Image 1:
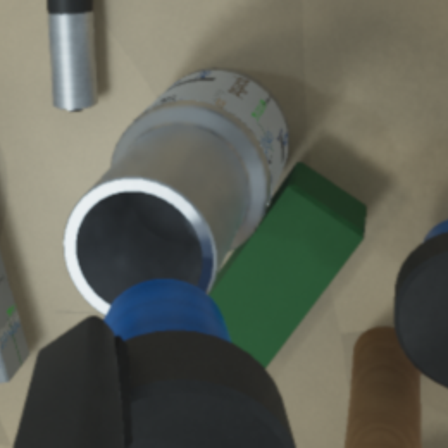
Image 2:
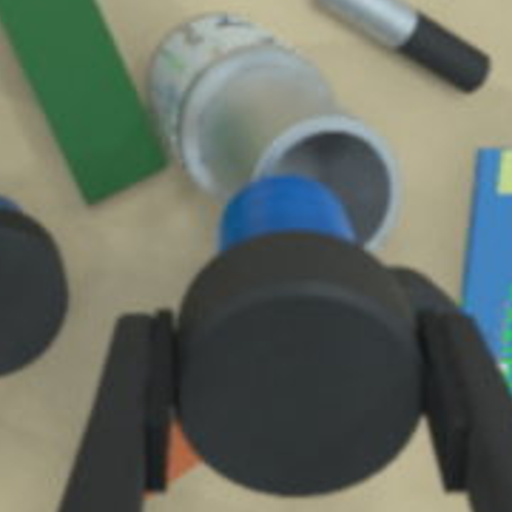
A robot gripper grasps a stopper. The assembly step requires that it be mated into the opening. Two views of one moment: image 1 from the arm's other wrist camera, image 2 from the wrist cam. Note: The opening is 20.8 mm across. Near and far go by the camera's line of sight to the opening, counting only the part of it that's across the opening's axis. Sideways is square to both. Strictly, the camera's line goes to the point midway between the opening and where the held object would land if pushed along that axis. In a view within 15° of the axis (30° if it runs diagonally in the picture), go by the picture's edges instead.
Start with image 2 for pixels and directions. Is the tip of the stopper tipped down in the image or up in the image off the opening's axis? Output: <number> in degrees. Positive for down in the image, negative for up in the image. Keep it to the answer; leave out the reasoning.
-10.2
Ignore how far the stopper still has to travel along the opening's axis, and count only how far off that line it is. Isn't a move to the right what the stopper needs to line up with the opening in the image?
Yes
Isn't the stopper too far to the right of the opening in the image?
No
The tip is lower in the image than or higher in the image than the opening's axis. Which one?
Lower
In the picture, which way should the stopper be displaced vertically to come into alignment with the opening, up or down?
Up
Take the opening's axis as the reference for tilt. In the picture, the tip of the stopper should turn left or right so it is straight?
left
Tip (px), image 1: [163, 335]
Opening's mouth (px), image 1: [137, 253]
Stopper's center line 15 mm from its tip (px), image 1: [169, 397]
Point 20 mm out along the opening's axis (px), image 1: [100, 306]
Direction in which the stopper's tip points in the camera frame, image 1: [0.00, -0.26, 0.97]
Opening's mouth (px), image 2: [328, 196]
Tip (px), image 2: [283, 232]
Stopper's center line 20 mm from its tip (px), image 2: [292, 323]
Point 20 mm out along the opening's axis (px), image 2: [378, 247]
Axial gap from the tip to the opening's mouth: 10.1 mm
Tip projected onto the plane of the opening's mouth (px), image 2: [263, 207]
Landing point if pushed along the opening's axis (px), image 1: [178, 306]
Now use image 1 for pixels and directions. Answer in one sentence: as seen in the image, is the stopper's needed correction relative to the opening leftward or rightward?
Its needed correction is leftward.
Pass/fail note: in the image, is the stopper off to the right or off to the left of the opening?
Off to the right
